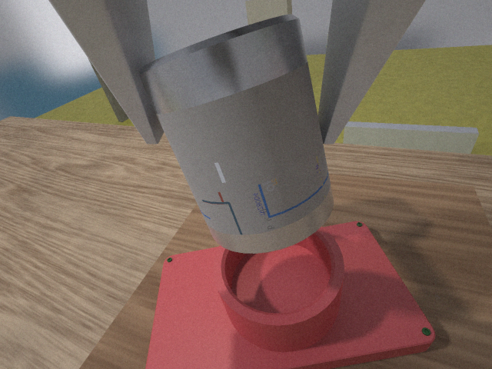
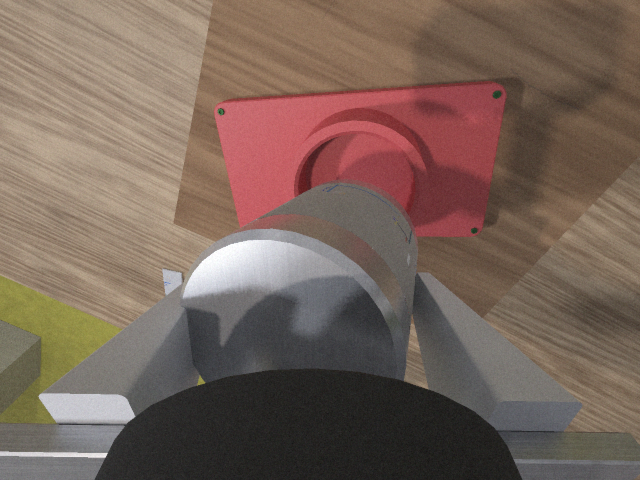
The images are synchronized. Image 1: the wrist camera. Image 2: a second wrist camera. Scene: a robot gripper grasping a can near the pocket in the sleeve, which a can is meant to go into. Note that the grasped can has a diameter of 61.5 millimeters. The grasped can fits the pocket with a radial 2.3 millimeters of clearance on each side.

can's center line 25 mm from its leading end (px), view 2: (333, 267)
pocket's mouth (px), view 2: (354, 194)
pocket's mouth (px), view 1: (276, 258)
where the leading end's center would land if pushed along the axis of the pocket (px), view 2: (354, 203)
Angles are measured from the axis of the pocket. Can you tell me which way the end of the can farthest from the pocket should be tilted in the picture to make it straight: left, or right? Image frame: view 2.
Right
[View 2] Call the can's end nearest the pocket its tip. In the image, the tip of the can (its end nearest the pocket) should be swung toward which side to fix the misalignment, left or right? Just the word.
left
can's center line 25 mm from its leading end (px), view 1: (256, 167)
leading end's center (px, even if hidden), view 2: (348, 246)
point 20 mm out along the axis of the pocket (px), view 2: (352, 210)
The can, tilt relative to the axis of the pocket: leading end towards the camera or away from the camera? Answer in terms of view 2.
away
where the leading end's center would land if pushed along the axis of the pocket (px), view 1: (277, 266)
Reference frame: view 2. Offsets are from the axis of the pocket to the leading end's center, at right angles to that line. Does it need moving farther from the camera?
No.
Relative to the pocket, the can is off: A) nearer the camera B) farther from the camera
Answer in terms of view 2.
B
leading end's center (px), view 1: (270, 212)
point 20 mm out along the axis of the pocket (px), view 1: (273, 237)
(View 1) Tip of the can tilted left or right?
Right
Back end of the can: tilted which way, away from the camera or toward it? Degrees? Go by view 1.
Away from the camera, 11°
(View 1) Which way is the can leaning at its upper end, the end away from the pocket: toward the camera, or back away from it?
Back away from it
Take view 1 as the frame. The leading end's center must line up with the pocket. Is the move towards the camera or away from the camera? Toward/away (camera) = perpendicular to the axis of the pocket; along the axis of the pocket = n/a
away
